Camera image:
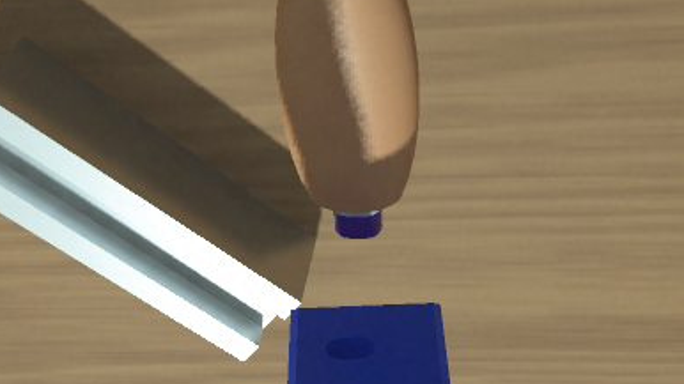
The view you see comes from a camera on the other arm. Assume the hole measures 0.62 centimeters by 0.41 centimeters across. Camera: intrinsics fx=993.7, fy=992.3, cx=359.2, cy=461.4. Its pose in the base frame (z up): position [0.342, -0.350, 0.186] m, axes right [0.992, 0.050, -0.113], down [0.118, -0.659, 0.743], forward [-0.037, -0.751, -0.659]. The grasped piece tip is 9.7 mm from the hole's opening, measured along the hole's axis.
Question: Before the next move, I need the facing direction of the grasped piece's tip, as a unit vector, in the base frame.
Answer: [0.09, -0.98, -0.16]

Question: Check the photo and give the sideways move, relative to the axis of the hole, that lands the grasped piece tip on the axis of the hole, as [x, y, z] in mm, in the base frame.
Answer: [-0.1, 0.4, 11.7]

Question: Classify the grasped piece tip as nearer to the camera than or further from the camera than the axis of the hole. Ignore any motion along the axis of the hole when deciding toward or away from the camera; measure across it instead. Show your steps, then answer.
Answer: Tip at (358, 227), hole at (350, 348)
Gap along the axis ≈ 9.7 mm
Pushed straight in, it lands at (361, 291)
Its miss has a component of 56.3 px further from the camera
Scale that way ≈ 4.87 px/mm
Offset = 56.3 / 4.87 = 11.6 mm
So: Further

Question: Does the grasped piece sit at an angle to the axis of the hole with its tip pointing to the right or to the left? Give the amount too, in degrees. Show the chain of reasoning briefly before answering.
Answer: Tip at (358, 227)
20 mm back along its center line: (348, 90)
If it were straight, that would be at (352, 71)
The difference has a component of 4.7 px to the left
At about 9.2 px/mm, that's 4.7 / 9.2 = 0.5 mm
Its back end leans asin(0.5 / 20) = 1° that way, so its tip points to the right
So: Right, 1°

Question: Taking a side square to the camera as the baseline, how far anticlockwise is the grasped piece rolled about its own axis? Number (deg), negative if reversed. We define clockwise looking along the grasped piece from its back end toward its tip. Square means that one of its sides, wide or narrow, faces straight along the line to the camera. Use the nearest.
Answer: -7

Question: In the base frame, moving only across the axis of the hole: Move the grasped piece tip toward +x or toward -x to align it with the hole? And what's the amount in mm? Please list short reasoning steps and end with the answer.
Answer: Move to the right ≈ -1.7 mm, along [0.99, 0.08, -0.15]
Move further from the camera ≈ -11.6 mm, along [-0.14, -0.05, -0.99]
x: -1.7 × 0.99 + -11.6 × -0.14 = -0.1 mm
So: -x, 0.1 mm

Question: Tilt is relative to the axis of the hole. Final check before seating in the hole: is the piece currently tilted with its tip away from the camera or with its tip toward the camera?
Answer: It is tilted with its tip 11° away from the camera.

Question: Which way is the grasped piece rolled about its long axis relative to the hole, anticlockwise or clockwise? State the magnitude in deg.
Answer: Clockwise, 5°

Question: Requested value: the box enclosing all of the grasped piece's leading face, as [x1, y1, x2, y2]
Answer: [335, 216, 382, 239]

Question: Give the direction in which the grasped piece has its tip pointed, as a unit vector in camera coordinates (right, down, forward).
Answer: [0.05, 0.54, 0.84]
